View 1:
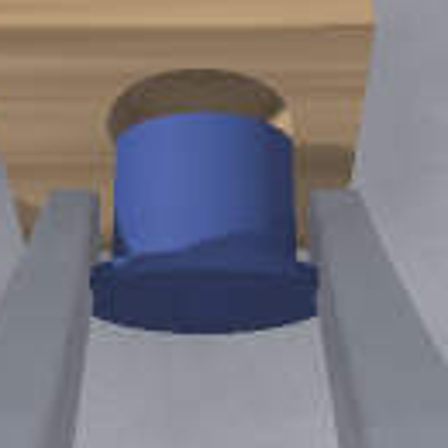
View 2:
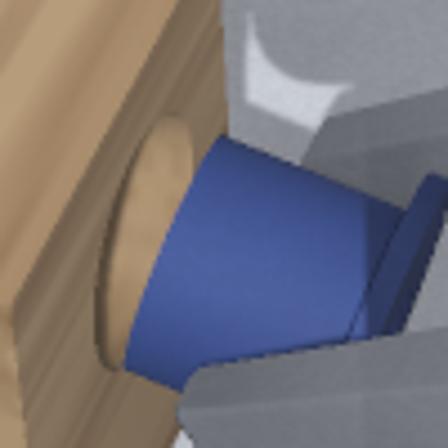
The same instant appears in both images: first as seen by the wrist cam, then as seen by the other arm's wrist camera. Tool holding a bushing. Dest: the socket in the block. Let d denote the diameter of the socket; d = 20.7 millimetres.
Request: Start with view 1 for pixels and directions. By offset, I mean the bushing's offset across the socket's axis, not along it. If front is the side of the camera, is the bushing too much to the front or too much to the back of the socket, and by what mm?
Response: Too much to the back, 1.0 mm.
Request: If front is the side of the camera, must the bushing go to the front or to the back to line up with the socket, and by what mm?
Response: To the front, 1.0 mm.
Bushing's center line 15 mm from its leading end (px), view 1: (204, 278)
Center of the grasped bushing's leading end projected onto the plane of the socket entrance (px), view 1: (204, 132)
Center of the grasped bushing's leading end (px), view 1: (204, 149)
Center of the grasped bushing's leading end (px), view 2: (175, 252)
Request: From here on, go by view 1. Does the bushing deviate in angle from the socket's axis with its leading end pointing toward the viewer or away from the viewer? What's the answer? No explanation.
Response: Toward
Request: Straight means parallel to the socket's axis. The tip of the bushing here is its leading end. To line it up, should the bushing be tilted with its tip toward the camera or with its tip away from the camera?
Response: Tilt it 13° with its tip away from the camera.
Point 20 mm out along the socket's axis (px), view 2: (388, 301)
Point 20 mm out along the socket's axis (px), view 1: (200, 284)
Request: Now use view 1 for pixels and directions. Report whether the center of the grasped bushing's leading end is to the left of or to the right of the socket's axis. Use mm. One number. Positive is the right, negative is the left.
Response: 0.5
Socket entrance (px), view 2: (144, 241)
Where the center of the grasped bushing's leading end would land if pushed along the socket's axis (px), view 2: (146, 245)
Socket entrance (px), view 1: (199, 127)
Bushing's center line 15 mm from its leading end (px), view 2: (353, 326)
